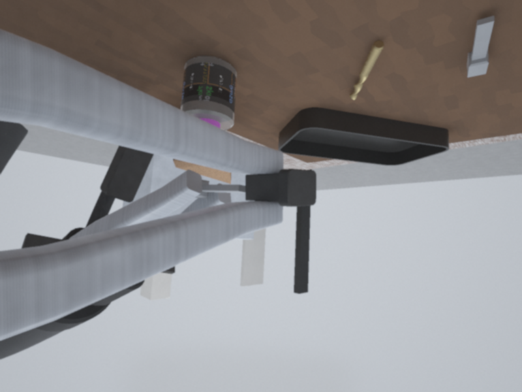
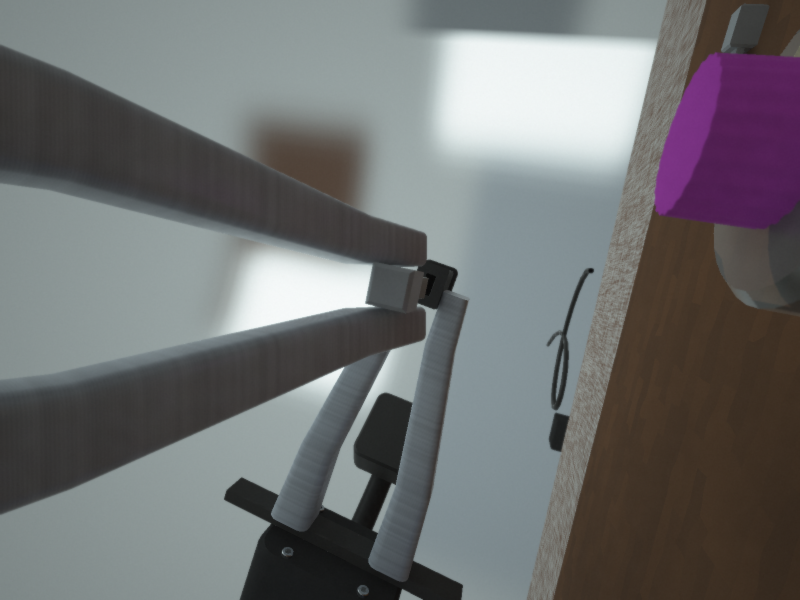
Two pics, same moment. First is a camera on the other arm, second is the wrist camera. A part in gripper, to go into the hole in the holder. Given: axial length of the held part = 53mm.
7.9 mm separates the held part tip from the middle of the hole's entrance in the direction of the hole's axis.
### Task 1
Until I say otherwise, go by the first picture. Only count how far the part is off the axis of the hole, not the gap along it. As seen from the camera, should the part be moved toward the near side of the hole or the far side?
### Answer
far

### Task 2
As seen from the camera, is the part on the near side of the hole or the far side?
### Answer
near

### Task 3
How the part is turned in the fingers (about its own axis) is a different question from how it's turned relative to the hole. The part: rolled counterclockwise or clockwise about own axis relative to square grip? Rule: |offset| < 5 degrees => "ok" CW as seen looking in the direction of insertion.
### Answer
Clockwise

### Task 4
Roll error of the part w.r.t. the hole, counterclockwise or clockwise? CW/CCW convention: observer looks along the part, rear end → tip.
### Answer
Counterclockwise
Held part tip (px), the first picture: (244, 188)
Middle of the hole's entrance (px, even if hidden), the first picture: (257, 187)
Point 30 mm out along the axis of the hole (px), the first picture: (219, 187)
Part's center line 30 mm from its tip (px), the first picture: (208, 188)
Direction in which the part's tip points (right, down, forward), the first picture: [0.71, 0.03, -0.71]
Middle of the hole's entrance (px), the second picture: (428, 284)
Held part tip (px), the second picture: (422, 287)
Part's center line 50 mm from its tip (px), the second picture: (391, 287)
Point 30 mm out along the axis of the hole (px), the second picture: (414, 284)
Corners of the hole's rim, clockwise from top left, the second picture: (427, 273), (436, 276), (429, 296), (419, 292)
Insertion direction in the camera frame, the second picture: [0.20, -0.03, 0.98]
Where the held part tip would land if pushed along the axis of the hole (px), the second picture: (425, 287)
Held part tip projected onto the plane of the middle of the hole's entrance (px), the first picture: (255, 189)

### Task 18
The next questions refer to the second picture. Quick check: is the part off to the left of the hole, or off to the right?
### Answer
It's off to the left.

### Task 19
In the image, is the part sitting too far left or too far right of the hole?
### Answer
Left
